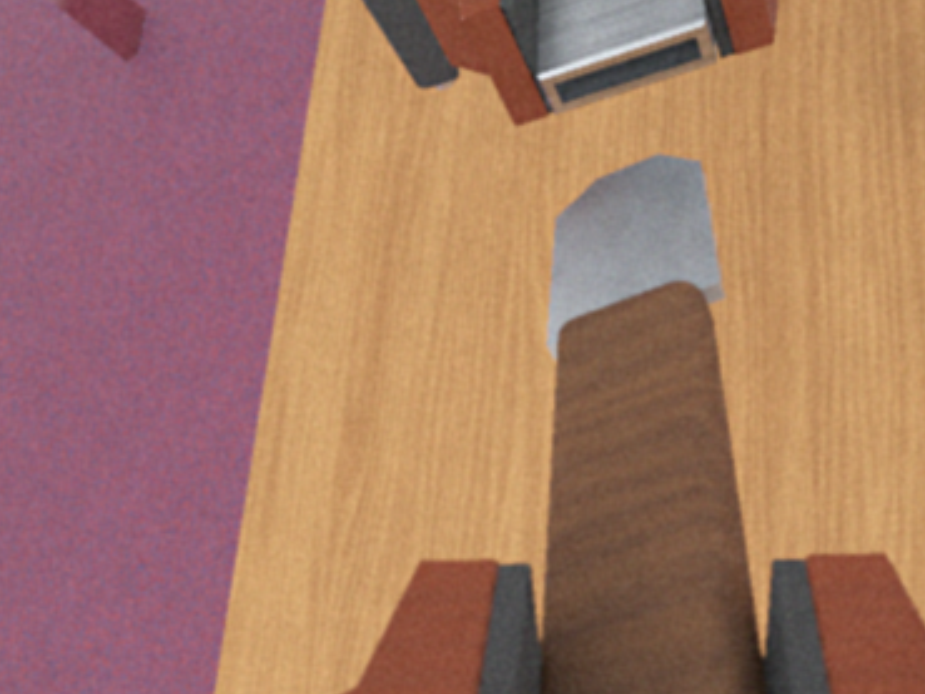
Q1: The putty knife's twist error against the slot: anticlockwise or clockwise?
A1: The twist error is anticlockwise.
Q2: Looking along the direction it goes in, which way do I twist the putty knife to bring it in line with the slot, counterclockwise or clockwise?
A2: Twist it 3° clockwise.
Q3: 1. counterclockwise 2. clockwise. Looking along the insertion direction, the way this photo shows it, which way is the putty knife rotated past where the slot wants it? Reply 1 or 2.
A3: 1
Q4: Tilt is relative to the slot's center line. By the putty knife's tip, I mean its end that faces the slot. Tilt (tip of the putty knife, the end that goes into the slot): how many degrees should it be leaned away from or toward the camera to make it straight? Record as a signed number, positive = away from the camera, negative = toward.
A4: -16°
